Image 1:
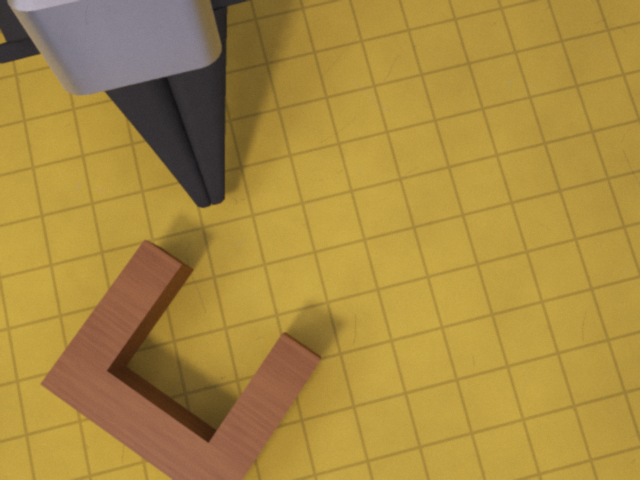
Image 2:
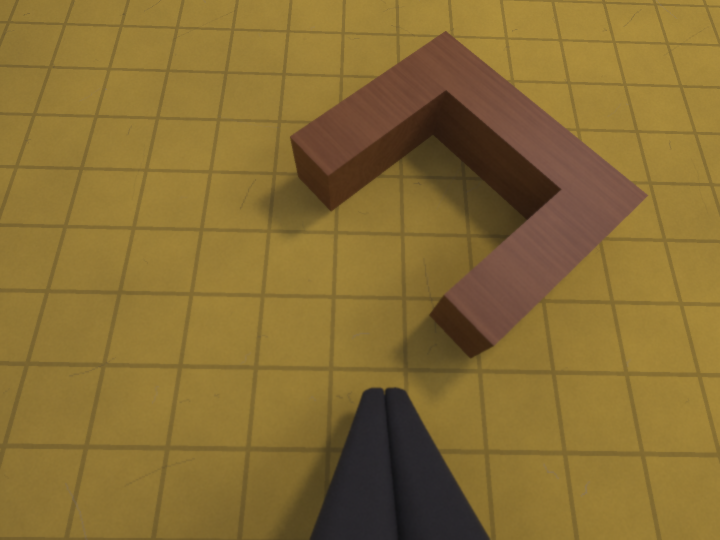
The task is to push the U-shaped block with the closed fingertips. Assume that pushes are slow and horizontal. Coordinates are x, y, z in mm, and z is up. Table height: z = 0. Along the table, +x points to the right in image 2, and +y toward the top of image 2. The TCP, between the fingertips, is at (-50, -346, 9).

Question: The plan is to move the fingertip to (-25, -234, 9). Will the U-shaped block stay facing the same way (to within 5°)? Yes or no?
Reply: No

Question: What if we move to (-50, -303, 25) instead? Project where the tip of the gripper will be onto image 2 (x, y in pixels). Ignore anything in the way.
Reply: (385, 228)

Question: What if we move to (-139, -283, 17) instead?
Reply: (92, 178)

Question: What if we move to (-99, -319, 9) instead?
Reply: (217, 301)

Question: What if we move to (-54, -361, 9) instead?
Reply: (370, 454)

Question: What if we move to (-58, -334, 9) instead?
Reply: (354, 351)

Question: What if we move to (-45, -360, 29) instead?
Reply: (414, 455)
